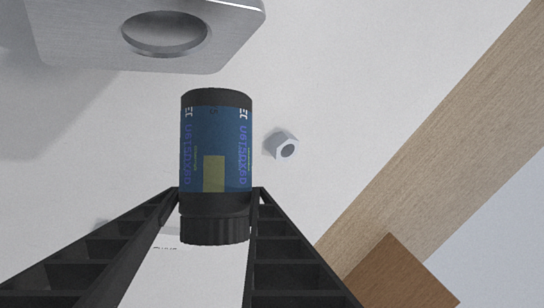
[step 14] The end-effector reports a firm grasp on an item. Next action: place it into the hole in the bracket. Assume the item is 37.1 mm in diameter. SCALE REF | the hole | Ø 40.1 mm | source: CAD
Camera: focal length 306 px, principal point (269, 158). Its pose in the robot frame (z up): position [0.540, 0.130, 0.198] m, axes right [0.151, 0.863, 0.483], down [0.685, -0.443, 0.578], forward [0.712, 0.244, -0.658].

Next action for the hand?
Tilt the item's rear end 10° right and 4° toward the camera, pivoting on its leading end. Shift the item 20.1 mm left and 11.6 mm toward the camera. Then push it straight in.
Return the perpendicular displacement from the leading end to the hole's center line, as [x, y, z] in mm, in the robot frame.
[-12.4, -19.4, 2.5]
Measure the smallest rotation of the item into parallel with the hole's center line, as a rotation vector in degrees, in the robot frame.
[-8, -4, 5]
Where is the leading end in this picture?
(217, 96)
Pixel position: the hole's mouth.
(166, 37)
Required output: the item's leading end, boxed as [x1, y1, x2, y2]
[185, 87, 248, 104]
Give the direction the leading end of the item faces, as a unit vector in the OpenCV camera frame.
[0.00, -1.00, 0.07]
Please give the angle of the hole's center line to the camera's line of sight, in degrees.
61°
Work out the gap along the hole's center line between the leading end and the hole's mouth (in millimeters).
28.3 mm
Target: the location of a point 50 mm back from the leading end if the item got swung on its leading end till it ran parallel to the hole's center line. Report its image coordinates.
(232, 190)
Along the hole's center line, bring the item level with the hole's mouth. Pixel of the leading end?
(208, 45)
